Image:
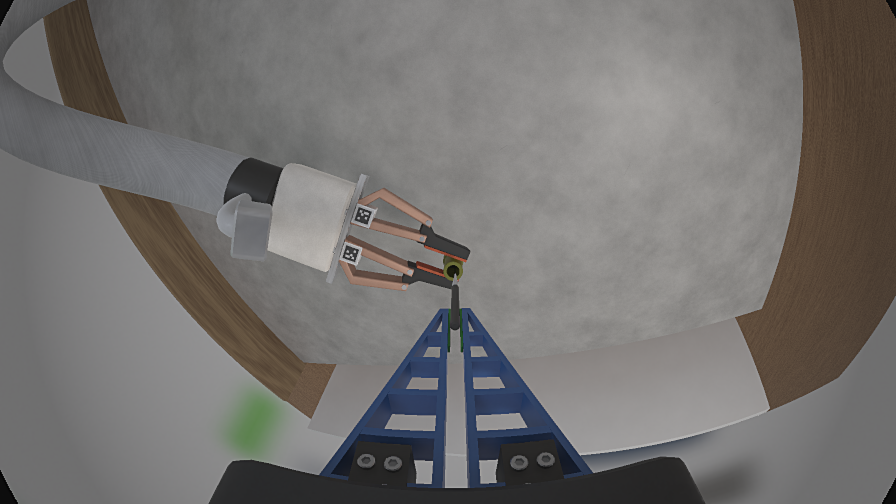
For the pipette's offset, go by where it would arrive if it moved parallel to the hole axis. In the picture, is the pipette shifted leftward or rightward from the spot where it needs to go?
It's shifted rightward.
